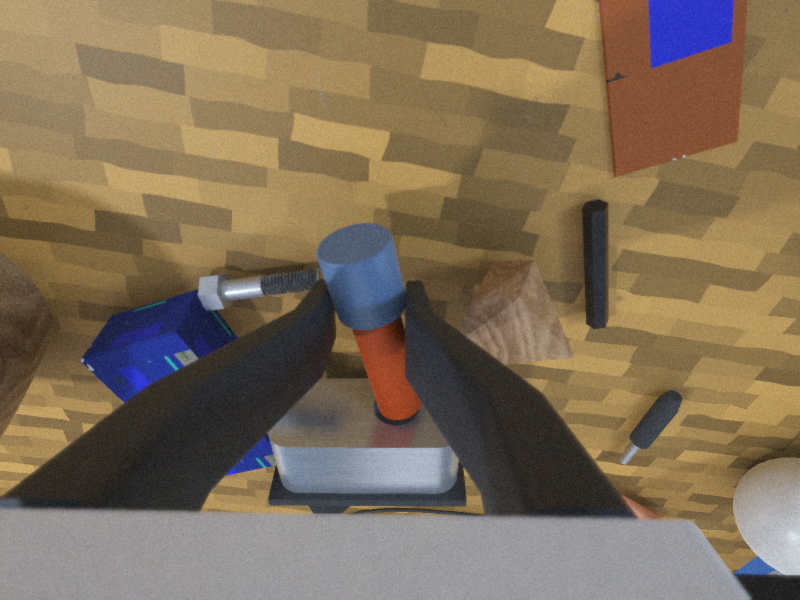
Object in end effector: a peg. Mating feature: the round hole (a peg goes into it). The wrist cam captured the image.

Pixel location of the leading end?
(399, 402)

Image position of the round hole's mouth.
(396, 406)

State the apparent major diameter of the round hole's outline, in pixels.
46

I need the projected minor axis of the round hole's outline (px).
36

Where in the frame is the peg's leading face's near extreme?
(400, 419)

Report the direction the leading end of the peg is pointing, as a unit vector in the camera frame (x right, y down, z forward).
[0.19, 0.77, 0.61]

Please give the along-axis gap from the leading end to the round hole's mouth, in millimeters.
2.8

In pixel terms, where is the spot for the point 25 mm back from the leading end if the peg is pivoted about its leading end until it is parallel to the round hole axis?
(399, 354)

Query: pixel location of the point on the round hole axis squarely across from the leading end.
(396, 401)

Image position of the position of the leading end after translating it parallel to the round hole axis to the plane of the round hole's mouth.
(399, 406)

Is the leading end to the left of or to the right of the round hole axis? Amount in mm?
1.4 mm right

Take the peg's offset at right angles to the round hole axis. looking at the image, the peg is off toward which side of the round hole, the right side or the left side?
the right side

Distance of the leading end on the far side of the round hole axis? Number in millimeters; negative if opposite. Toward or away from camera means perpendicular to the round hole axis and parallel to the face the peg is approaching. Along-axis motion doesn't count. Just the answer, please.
-0.2

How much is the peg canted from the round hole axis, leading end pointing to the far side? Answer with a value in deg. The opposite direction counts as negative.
-1

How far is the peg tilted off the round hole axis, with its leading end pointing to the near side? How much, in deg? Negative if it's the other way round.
1

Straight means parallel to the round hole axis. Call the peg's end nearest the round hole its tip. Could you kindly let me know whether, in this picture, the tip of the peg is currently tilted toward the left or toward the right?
The tip is tilted toward the right.

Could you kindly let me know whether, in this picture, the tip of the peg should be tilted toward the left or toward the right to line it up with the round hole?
The tip should be tilted toward the left.
